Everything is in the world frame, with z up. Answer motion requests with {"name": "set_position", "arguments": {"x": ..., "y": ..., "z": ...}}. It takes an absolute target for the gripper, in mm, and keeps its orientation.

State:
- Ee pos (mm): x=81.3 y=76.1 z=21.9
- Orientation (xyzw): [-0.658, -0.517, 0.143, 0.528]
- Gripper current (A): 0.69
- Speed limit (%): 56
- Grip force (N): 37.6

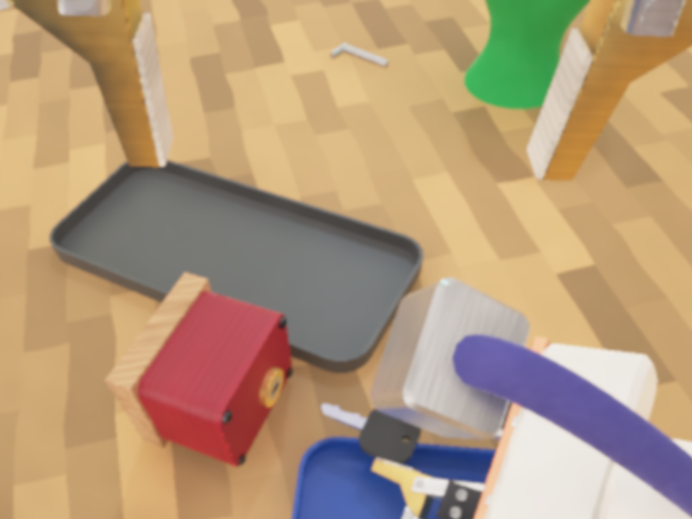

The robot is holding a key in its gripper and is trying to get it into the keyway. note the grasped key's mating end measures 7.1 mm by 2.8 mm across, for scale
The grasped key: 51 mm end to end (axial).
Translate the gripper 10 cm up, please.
{"name": "set_position", "arguments": {"x": 81.3, "y": 76.1, "z": 121.9}}
